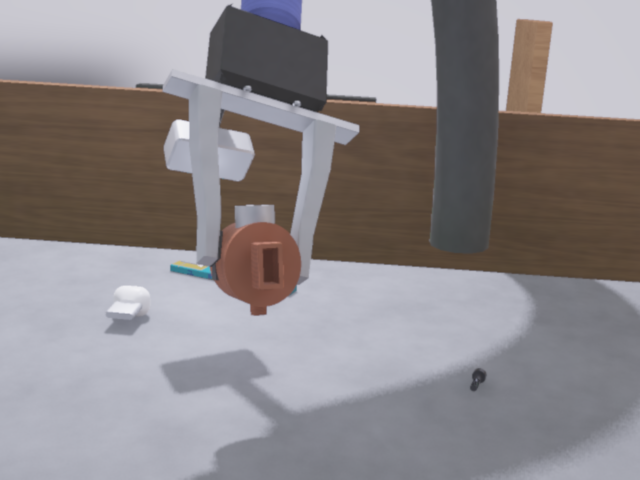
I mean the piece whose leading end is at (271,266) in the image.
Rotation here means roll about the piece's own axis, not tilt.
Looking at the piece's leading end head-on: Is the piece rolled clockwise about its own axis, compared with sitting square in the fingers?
No
